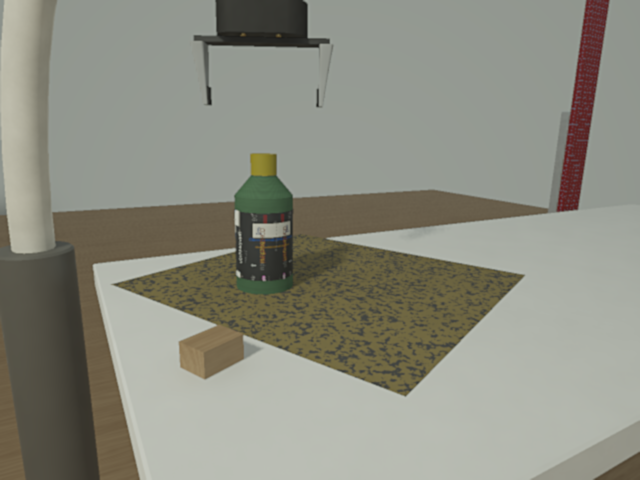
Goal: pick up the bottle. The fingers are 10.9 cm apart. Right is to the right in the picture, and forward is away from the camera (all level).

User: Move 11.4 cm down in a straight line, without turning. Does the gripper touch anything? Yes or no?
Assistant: Yes
